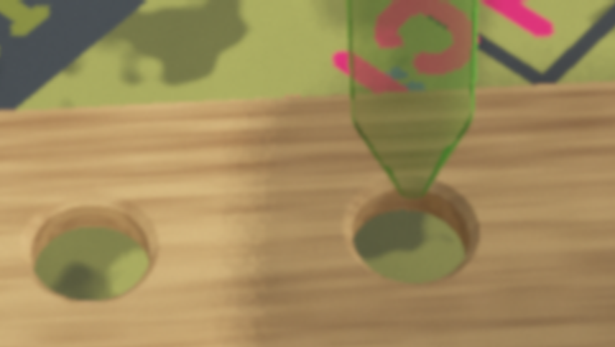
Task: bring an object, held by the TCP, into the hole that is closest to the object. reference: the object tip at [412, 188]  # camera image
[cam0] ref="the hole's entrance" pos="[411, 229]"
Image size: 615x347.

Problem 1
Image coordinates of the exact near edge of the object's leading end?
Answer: [410, 199]

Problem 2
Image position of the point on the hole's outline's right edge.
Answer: [470, 237]

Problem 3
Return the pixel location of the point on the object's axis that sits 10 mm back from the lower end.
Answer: [412, 81]

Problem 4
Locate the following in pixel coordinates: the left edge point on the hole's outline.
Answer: [352, 220]

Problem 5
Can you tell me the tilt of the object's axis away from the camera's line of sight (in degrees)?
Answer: 44 deg

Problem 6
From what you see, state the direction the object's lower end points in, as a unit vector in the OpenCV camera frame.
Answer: [0.07, 0.50, 0.86]

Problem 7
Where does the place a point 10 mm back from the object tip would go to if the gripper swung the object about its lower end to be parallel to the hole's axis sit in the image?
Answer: [427, 89]

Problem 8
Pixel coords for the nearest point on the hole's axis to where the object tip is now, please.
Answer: [420, 174]

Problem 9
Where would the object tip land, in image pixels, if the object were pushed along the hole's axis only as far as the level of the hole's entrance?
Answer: [404, 242]

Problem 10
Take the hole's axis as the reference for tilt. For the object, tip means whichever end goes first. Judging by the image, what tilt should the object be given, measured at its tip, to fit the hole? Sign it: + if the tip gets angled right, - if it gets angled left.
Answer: -6°

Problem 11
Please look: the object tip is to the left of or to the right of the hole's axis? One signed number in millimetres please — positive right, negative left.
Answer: 0

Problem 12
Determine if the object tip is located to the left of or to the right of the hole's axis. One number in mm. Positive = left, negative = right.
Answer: 0

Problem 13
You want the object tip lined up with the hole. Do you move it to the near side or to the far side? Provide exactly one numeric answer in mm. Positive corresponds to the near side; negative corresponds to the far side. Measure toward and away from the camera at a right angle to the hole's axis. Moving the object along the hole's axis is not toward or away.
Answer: -1
